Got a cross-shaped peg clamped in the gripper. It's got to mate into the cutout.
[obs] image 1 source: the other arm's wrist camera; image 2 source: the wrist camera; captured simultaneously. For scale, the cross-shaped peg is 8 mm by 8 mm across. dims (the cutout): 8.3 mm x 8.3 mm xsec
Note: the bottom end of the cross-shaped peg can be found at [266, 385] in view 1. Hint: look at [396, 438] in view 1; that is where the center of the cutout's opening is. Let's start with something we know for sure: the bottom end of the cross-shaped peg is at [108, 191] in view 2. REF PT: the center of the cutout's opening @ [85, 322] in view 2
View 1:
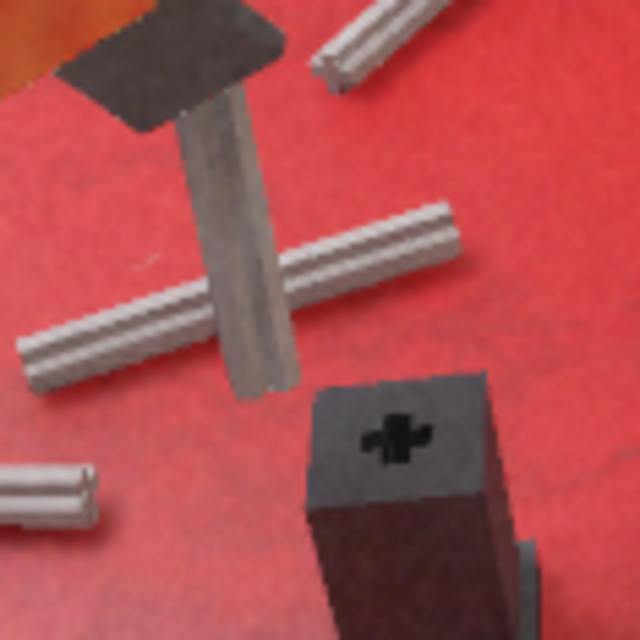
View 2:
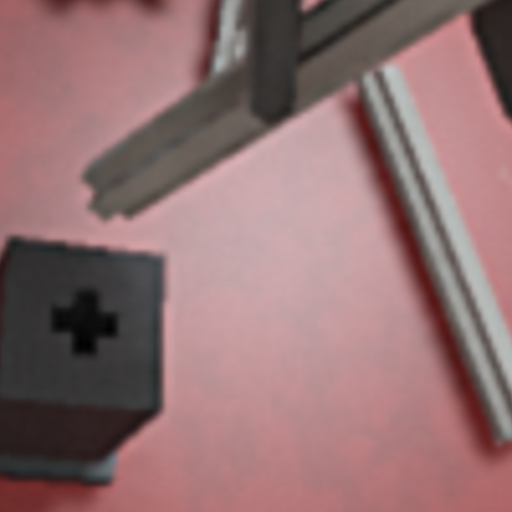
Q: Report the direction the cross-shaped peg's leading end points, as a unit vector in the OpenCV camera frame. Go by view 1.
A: [0.13, 0.87, 0.47]
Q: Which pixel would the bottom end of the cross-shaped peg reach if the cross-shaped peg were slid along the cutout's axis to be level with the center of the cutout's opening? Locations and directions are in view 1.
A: [283, 451]
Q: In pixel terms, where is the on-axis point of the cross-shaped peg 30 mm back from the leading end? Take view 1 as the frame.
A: [213, 125]
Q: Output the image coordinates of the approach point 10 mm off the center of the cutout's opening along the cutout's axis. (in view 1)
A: [381, 371]
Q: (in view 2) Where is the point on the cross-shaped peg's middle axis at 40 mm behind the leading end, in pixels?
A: [331, 44]
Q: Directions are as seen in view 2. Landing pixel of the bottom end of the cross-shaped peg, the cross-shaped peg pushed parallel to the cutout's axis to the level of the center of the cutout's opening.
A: [88, 222]
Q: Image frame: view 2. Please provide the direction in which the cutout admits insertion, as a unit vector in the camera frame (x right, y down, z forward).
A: [-0.30, 0.45, 0.84]
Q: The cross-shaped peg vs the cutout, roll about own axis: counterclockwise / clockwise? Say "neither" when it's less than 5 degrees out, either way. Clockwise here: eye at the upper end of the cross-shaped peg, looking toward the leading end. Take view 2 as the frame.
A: clockwise
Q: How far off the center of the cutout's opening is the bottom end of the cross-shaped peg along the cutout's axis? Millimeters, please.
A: 10.0 mm
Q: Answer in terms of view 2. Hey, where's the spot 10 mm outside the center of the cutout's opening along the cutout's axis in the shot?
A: [106, 295]
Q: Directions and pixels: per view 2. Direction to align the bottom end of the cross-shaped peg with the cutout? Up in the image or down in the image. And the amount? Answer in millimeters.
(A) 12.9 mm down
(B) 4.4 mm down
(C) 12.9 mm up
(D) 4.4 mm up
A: A
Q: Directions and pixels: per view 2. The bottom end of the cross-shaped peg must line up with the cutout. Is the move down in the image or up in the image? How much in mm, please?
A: down, 12.9 mm
